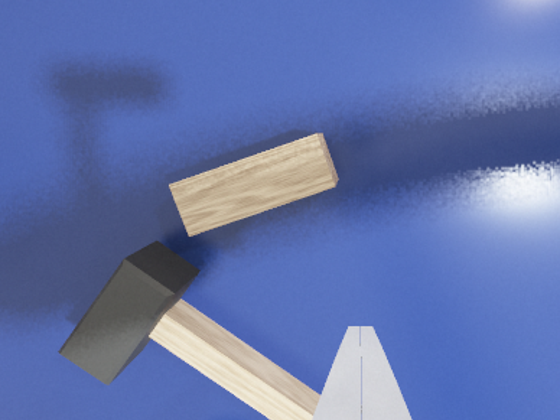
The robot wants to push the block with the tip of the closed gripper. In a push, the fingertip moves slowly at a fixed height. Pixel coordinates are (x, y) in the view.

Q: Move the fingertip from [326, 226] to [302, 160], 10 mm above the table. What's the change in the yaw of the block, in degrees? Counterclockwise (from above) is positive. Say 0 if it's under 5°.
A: 25
